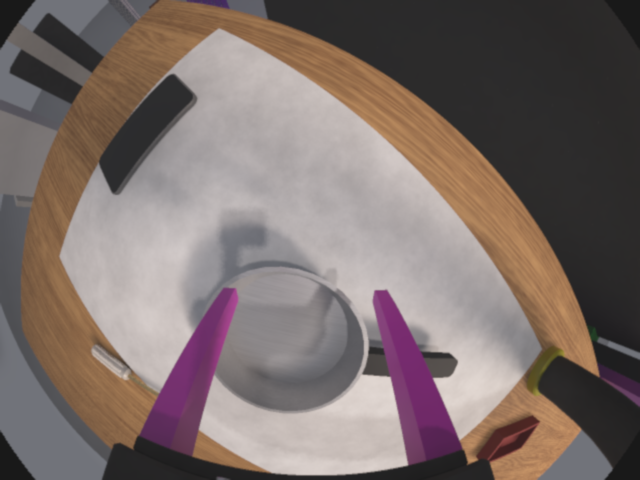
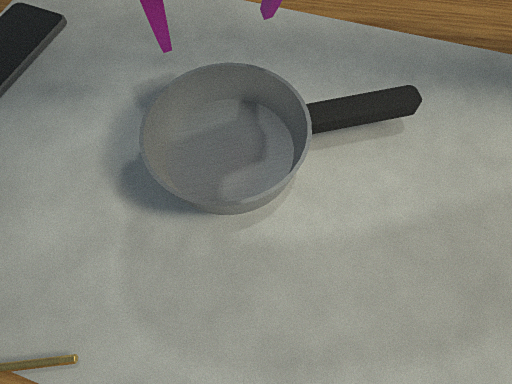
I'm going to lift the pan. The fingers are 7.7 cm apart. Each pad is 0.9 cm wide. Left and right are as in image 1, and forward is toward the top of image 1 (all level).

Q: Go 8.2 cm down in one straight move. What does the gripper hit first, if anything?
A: The pan
